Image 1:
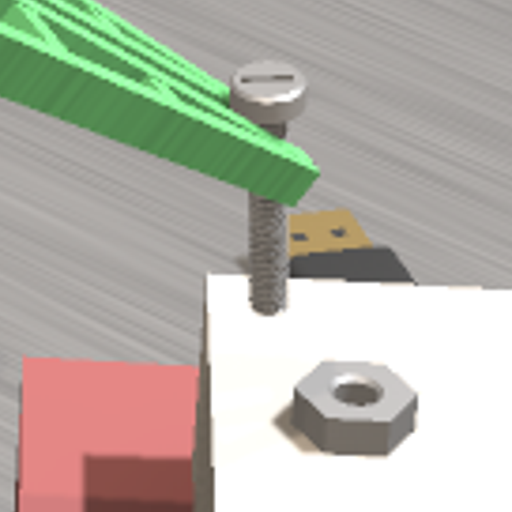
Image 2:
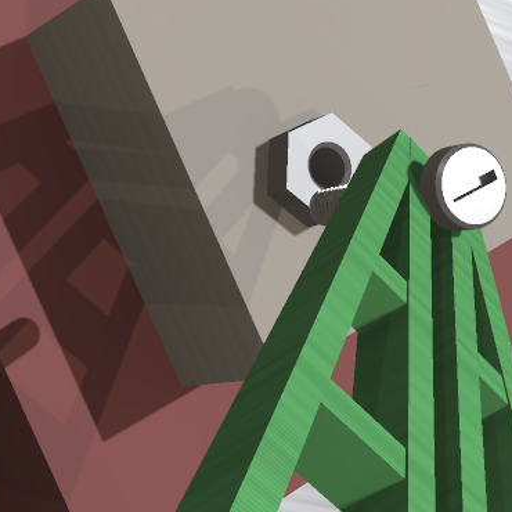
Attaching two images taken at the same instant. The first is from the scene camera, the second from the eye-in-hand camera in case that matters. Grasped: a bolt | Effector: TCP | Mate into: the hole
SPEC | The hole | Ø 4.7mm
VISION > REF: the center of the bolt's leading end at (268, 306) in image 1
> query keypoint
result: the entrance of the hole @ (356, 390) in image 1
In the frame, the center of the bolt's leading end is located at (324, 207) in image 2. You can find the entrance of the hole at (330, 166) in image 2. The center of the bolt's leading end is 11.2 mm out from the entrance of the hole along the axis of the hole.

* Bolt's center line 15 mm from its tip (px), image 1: (268, 182)
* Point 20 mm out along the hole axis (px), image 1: (372, 224)
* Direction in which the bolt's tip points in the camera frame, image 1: [0.08, 0.86, 0.50]
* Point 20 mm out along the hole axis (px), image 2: (432, 135)
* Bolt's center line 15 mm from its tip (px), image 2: (400, 196)
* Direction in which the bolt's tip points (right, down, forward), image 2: [-0.54, 0.13, 0.83]
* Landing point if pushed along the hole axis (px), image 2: (271, 222)
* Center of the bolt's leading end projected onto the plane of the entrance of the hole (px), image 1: (260, 398)
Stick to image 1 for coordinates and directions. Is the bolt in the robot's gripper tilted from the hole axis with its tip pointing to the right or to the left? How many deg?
Right, 4.1 degrees
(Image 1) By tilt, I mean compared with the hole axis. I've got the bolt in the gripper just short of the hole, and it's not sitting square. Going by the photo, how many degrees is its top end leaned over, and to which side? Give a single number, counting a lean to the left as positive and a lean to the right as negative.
4.1°
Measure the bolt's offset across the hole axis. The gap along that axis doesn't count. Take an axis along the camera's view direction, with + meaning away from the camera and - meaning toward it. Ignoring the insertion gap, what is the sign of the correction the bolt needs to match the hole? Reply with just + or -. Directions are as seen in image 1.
+
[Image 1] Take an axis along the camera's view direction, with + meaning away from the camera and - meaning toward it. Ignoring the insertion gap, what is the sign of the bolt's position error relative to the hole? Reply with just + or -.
-
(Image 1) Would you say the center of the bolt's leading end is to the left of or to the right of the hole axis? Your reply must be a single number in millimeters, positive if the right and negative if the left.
-9.6
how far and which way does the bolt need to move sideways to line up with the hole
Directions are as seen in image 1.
9.6 mm right
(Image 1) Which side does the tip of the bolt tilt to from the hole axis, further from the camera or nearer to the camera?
Further
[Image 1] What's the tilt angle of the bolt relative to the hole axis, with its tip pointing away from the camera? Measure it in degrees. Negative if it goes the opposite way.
2.9
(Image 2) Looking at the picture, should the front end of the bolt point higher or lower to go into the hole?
lower
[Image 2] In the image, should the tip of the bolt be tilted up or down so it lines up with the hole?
down
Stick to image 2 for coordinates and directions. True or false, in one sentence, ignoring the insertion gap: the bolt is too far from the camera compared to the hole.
False, it is not too far from the camera.
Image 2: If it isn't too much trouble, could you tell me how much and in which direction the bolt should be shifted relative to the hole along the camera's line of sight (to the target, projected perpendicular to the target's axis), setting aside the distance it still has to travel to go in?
9.3 mm away from the camera
